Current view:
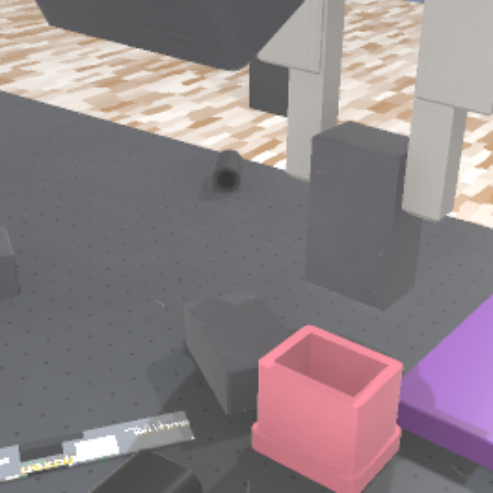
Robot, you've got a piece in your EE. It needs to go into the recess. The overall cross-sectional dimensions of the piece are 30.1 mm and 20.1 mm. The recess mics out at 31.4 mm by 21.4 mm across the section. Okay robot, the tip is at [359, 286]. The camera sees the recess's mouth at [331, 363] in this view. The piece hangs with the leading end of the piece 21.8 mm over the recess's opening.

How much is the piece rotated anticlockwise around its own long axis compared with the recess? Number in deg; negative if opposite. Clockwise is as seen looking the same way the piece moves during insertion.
0
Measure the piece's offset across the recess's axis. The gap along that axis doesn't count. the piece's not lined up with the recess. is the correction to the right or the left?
to the left
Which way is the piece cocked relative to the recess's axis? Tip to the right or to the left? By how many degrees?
1° left
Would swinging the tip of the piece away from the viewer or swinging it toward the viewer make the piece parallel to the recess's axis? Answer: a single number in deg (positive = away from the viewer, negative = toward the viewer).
+1
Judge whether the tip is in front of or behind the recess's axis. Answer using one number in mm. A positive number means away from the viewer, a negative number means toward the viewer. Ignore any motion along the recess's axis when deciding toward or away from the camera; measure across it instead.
+13.7
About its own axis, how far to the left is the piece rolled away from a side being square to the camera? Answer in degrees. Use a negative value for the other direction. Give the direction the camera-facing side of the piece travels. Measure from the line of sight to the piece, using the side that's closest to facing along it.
+30
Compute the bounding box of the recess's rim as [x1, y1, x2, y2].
[273, 332, 388, 397]
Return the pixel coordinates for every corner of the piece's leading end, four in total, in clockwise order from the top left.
[308, 283], [338, 263], [409, 289], [382, 311]
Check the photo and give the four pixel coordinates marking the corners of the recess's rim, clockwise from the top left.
[273, 361], [310, 332], [388, 365], [353, 397]
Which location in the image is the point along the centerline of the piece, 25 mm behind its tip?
[365, 217]
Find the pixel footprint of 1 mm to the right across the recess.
3.0
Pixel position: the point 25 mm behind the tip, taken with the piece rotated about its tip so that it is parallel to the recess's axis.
[364, 218]
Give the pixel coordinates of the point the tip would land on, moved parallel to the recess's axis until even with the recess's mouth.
[355, 341]
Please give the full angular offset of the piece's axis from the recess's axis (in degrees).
1
